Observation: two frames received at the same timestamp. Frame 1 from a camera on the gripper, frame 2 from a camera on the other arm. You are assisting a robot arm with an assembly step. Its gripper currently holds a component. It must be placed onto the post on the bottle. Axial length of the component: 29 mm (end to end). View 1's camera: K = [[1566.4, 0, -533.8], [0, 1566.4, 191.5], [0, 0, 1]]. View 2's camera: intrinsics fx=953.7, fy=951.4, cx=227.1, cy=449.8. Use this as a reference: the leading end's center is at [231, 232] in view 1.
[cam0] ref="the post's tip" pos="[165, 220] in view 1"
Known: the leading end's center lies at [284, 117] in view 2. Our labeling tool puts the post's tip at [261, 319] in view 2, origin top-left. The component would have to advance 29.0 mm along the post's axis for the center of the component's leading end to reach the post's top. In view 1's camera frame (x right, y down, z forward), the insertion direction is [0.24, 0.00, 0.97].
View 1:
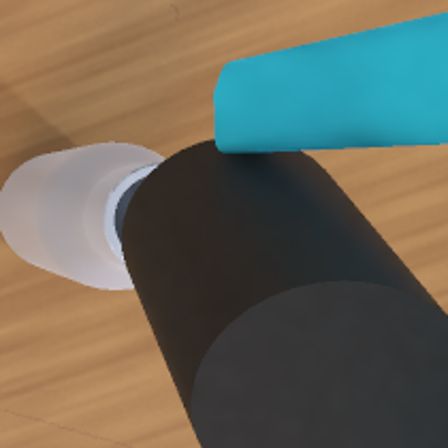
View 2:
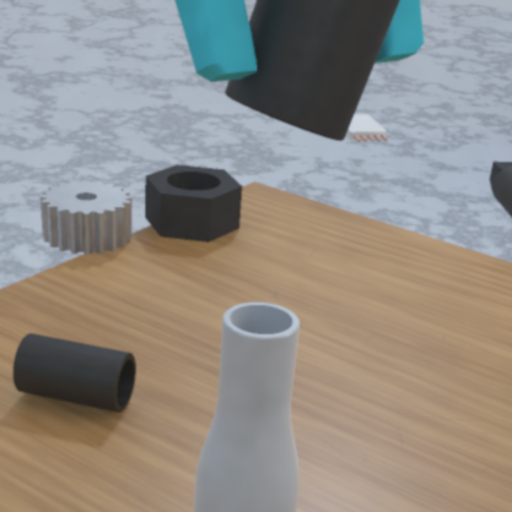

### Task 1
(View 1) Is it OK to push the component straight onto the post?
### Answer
Not yet. Swing the component's back end 20° up in the image, pivoting on its leading end. Then push it straight on.
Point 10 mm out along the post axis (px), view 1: [186, 222]
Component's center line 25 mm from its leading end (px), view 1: [316, 374]
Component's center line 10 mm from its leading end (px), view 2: [313, 37]
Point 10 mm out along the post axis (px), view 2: [266, 255]
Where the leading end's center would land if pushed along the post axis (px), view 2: [265, 319]
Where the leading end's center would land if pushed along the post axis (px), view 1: [160, 225]

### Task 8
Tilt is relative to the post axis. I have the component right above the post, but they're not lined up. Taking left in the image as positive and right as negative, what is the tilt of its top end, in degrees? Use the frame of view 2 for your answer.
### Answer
-16°

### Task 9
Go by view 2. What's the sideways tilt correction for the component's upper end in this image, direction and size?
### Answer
Left, 16°
